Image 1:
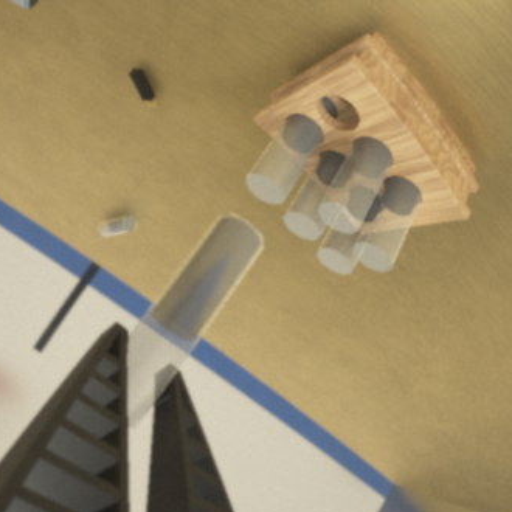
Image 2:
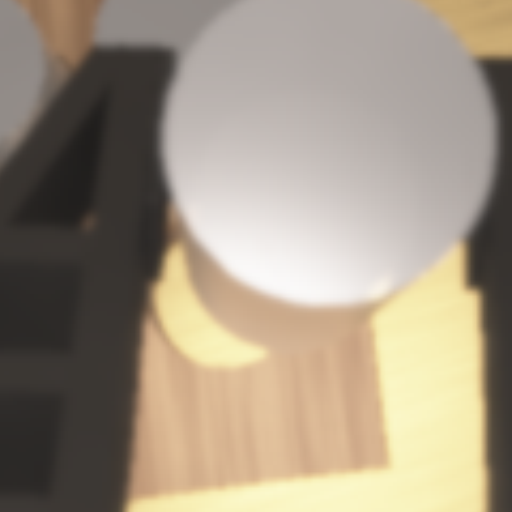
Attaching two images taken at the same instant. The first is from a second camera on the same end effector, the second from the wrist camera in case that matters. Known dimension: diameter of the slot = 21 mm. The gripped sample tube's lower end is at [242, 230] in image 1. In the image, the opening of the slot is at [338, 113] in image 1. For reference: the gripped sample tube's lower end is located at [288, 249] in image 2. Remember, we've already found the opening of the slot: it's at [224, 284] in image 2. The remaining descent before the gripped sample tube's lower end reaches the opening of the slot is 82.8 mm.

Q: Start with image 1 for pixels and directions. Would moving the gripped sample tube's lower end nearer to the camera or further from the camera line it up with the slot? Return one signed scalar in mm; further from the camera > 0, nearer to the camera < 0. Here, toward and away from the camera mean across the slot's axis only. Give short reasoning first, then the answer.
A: Tip at [242, 230], slot at [338, 113]
Gap along the axis ≈ 82.8 mm
Pushed straight in, it lands at [328, 97]
Its miss has a component of 8.3 px nearer to the camera
Scale that way ≈ 1.5 px/mm
Offset = 8.3 / 1.5 = 5.5 mm
=> 5.5
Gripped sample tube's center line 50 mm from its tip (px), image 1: [162, 340]
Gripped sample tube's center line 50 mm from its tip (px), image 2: [309, 191]
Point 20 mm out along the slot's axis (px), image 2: [217, 275]
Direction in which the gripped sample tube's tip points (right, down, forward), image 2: [-0.04, 0.11, 0.99]
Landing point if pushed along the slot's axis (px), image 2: [294, 294]

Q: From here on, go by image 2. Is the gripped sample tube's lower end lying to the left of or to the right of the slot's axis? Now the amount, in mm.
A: Right, 9.1 mm

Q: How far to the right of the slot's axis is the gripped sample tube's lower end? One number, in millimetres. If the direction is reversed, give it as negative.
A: 9.1

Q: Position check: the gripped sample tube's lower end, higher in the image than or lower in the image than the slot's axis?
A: Lower
